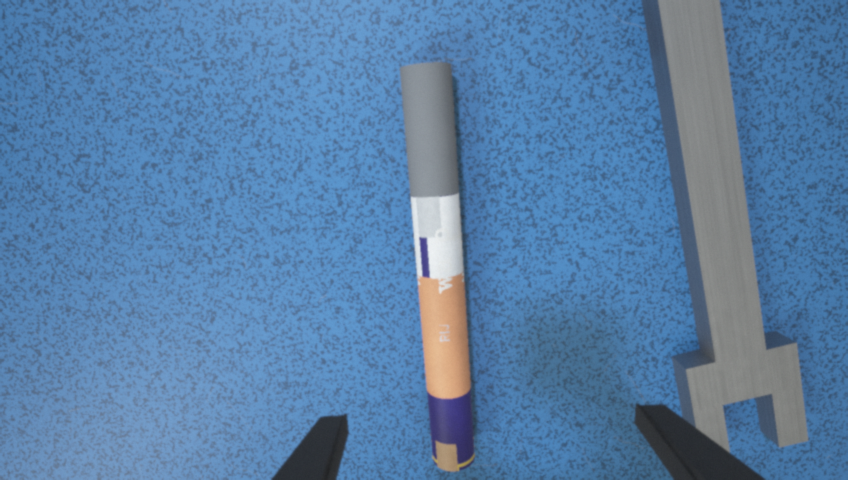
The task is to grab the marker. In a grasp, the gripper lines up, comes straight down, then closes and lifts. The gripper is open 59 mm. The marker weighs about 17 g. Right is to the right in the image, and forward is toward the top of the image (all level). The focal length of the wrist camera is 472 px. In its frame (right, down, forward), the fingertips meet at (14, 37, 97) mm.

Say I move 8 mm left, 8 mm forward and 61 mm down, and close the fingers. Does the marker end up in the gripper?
No

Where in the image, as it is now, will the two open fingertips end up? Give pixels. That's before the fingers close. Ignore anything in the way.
(355, 291) and (534, 283)

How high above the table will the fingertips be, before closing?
16 mm

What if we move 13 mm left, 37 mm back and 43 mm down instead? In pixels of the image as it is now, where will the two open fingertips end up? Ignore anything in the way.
(335, 444) and (523, 438)

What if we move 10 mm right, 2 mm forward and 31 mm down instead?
(404, 347) and (624, 339)
